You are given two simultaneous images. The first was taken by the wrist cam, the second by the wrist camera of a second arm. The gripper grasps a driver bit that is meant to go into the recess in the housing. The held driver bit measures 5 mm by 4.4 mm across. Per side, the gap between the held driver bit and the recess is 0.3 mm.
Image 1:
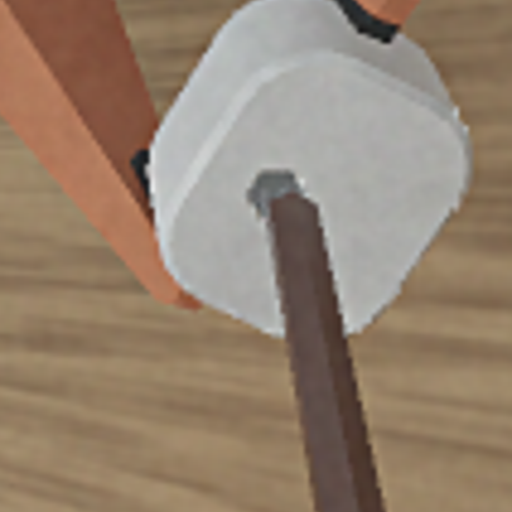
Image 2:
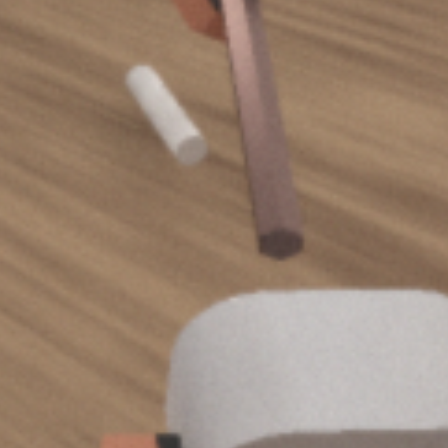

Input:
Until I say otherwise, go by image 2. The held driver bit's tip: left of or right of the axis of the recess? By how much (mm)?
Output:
2.5 mm left
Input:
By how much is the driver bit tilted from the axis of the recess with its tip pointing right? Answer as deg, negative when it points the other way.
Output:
-3
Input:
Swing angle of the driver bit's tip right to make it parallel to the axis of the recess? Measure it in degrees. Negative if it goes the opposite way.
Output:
3
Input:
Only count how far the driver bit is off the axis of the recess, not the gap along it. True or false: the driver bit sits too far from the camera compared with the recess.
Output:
False
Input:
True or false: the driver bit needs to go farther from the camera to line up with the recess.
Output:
True
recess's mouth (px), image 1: (276,195)
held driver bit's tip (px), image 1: (291,213)
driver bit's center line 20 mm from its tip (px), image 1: (316,339)
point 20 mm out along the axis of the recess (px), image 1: (307,304)
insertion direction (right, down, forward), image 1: [0.03, -0.34, 0.94]
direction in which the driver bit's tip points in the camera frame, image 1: [0.06, -0.38, 0.92]
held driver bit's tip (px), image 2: (281,246)
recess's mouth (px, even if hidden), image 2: (333,344)
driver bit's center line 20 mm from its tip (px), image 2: (258,111)
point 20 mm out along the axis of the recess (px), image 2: (293,194)
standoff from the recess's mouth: 10.7 mm
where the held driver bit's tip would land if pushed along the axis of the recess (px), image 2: (302,330)
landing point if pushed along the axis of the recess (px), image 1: (275,159)
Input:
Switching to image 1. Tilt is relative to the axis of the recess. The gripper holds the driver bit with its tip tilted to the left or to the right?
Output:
The tip is tilted to the right.
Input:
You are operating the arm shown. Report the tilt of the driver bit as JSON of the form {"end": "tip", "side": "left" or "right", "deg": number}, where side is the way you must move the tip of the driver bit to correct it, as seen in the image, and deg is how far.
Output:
{"end": "tip", "side": "left", "deg": 3}
